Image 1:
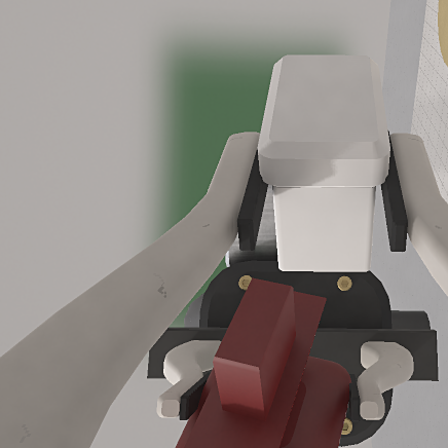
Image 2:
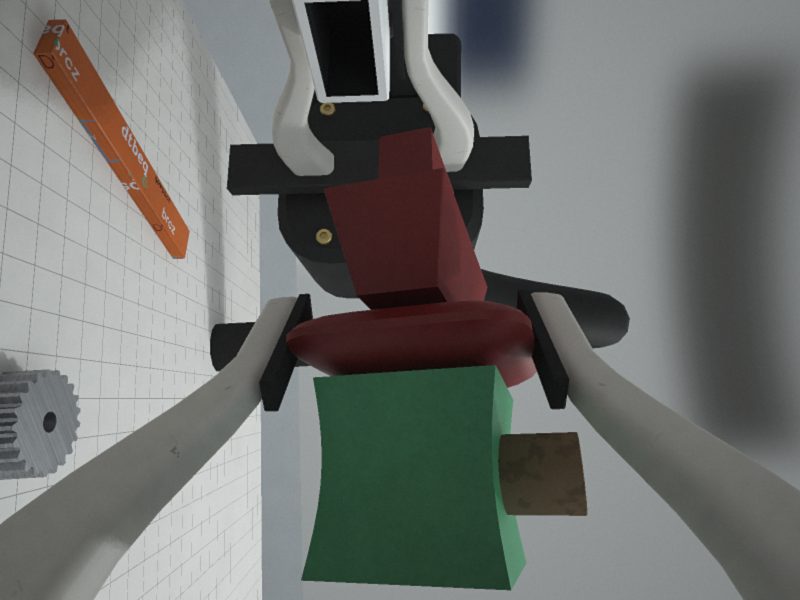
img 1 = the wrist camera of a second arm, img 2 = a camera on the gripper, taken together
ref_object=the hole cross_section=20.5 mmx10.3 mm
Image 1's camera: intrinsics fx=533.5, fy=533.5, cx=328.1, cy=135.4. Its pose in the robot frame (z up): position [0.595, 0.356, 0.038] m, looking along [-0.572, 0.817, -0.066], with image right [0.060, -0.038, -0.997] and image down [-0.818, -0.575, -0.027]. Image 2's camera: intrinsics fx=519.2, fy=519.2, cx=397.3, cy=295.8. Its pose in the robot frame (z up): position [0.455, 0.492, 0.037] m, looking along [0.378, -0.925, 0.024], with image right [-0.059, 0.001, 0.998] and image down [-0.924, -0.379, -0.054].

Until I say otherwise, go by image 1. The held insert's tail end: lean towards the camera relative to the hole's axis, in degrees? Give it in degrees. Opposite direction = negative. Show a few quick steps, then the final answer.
Leading end at (255, 318)
30 mm back along its center line: (266, 408)
If it were straight, that would be at (266, 405)
The difference has a component of 2.7 px closer to the camera
At about 4.58 px/mm, that's 2.7 / 4.58 = 0.6 mm
Its tail end leans asin(0.6 / 30) = 1° that way, so its leading end points farther from the camera
Final answer: 1

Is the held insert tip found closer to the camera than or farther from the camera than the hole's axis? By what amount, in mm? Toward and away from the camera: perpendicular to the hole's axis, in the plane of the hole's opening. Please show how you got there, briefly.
Leading end at (255, 318), hole at (325, 217)
Gap along the axis ≈ 19.2 mm
Pushed straight in, it lands at (245, 245)
Its miss has a component of 21.7 px closer to the camera
Scale that way ≈ 4.29 px/mm
Offset = 21.7 / 4.29 = 5.1 mm
Final answer: 5.1 mm closer

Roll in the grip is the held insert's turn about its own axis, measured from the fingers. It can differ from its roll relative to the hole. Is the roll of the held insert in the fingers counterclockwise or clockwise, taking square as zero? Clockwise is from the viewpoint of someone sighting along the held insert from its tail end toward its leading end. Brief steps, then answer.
Across its leading end, its midline runs from (234, 314) to (276, 323)
Square in the fingers, that would run from (233, 318) to (277, 319)
So it's rolled about 14° counterclockwise
Final answer: counterclockwise

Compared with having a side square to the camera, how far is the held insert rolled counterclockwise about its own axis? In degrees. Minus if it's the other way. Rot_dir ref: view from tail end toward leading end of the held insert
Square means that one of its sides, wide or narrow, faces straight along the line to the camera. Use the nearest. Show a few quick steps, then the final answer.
Across its leading end, its midline runs from (234, 314) to (276, 323)
Square to the camera, that would run from (232, 322) to (277, 315)
So it's rolled about 27° counterclockwise
Final answer: 27

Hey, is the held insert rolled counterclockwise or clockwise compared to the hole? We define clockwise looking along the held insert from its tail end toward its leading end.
counterclockwise
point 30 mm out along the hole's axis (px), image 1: (326, 324)
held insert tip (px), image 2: (419, 164)
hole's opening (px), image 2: (345, 53)
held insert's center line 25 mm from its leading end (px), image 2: (421, 297)
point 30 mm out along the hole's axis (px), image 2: (337, 197)
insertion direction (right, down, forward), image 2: [0.00, -0.93, 0.38]
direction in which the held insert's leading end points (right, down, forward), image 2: [0.00, -0.93, 0.36]
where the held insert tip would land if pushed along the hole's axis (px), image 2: (417, 79)

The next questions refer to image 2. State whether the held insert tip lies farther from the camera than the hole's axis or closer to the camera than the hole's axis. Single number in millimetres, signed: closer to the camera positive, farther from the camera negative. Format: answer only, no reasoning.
-5.5

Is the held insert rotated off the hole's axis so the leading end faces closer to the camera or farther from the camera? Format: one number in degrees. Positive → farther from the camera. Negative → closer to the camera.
-1

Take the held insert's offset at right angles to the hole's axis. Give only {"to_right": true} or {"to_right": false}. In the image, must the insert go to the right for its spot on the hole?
{"to_right": false}

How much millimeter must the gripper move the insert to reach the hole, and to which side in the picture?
13.4 mm to the left
